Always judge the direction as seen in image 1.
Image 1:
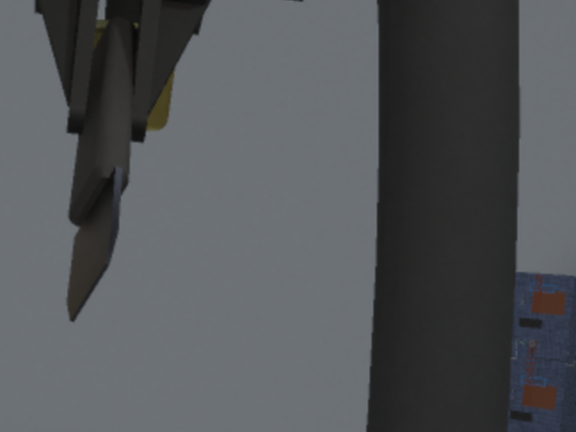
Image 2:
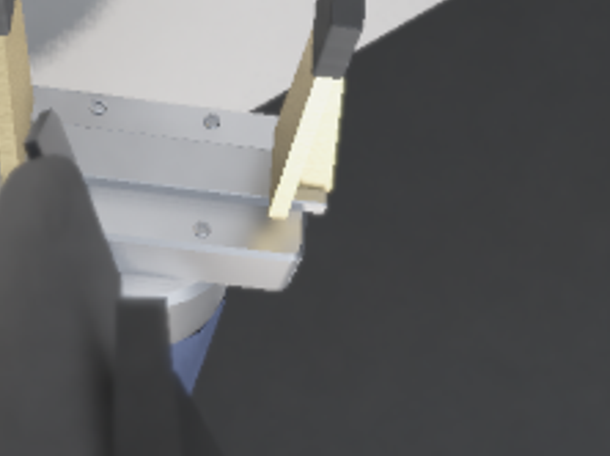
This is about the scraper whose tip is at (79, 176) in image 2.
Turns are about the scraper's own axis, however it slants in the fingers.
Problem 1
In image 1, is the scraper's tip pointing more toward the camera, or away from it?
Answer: Toward
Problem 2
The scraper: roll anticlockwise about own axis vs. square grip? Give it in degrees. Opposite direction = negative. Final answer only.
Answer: -18.5
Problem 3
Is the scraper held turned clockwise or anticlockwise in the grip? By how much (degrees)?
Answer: Clockwise, 18.5°
